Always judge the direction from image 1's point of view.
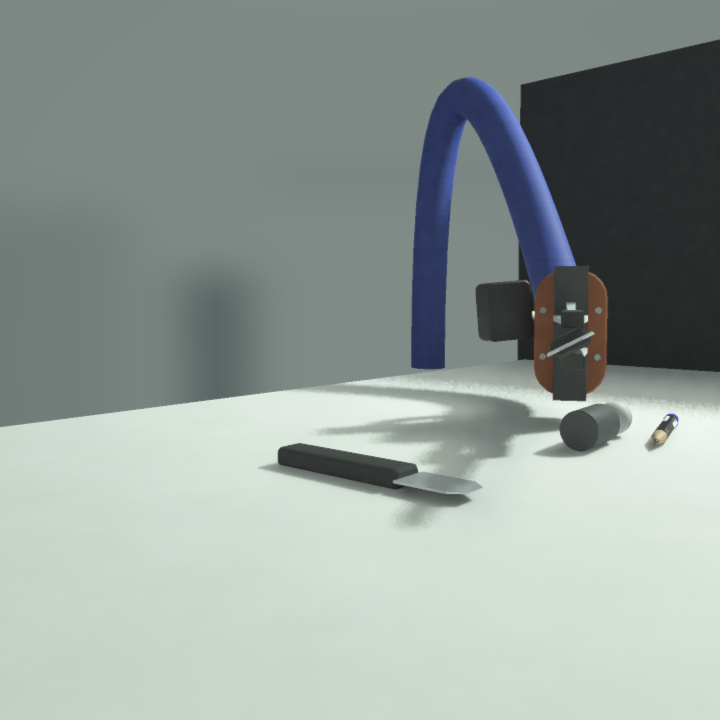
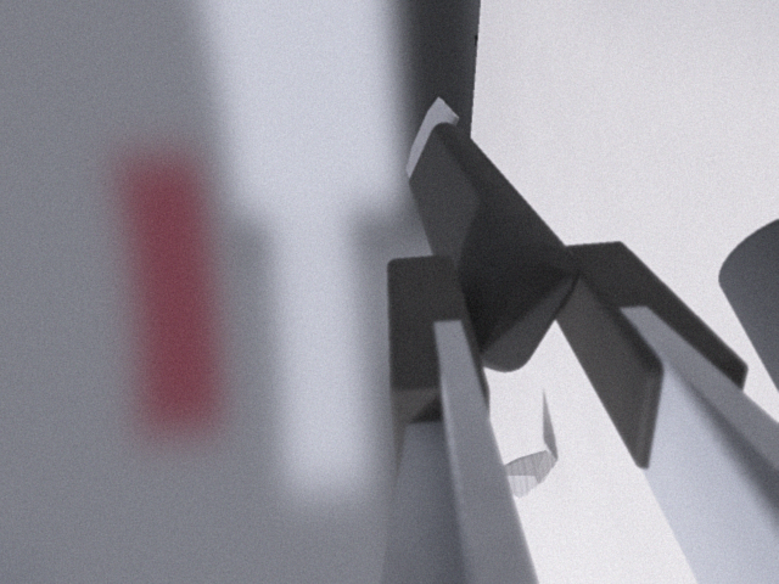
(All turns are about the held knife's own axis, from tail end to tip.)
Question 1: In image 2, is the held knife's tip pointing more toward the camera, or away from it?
Away
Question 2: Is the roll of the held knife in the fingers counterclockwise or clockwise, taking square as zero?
Counterclockwise
